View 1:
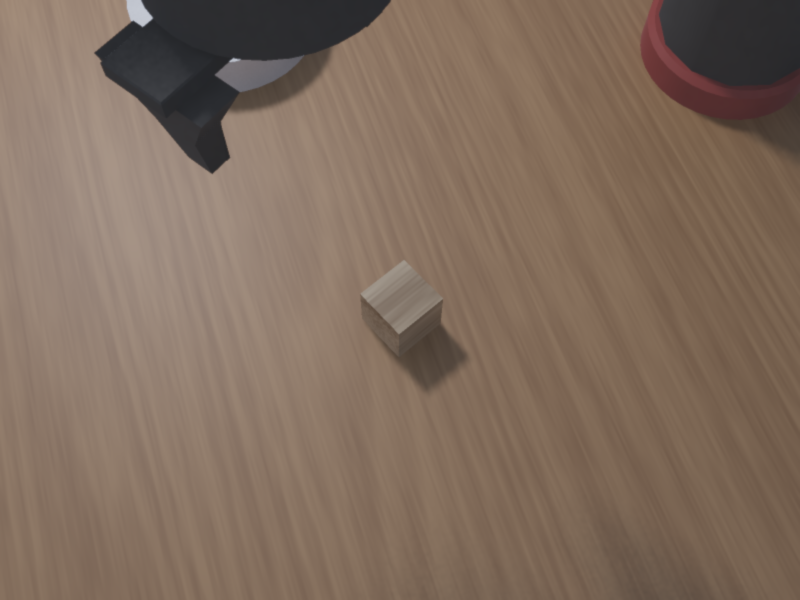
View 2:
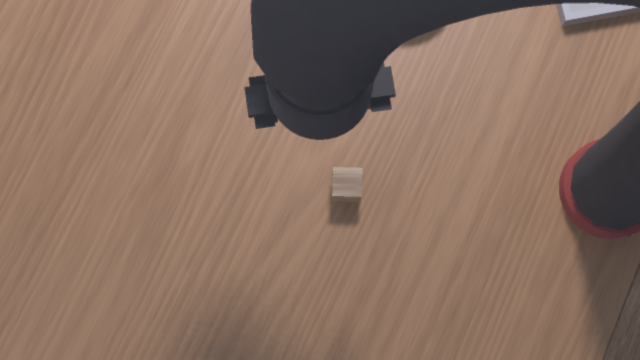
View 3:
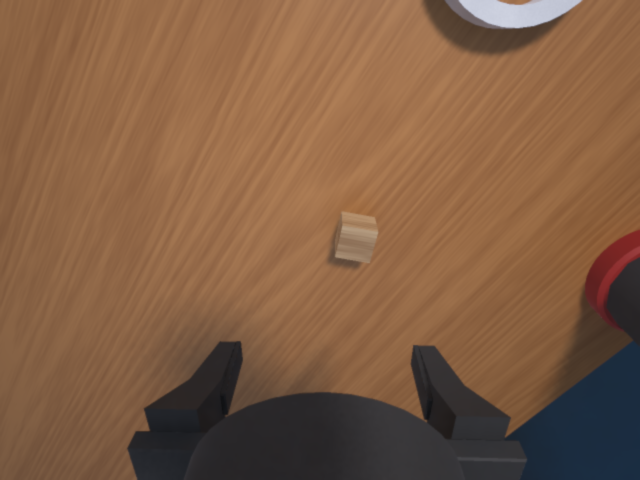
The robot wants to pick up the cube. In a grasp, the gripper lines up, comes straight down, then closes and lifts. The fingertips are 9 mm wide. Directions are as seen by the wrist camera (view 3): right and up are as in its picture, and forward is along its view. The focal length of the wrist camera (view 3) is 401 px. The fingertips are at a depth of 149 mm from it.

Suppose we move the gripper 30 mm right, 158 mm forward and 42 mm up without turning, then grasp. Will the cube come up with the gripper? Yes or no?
Yes

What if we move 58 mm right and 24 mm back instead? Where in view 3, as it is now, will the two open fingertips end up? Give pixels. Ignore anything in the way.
[412, 371] and [616, 375]

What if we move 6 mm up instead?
[242, 333] and [411, 337]

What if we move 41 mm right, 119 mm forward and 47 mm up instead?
[337, 230] and [432, 232]

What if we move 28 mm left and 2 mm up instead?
[167, 346] and [336, 349]

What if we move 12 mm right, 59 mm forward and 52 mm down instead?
[287, 418] and [409, 421]

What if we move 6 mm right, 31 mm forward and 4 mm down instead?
[269, 339] and [410, 342]

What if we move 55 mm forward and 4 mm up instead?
[263, 312] and [386, 314]

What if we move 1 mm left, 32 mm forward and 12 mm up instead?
[253, 305] and [393, 308]
